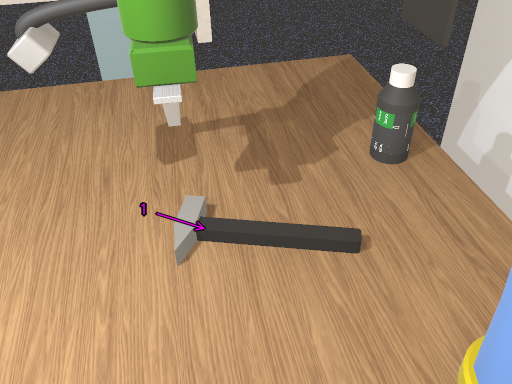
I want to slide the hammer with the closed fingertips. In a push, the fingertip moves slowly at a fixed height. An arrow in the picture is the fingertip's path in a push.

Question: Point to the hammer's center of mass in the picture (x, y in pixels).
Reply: [198, 225]
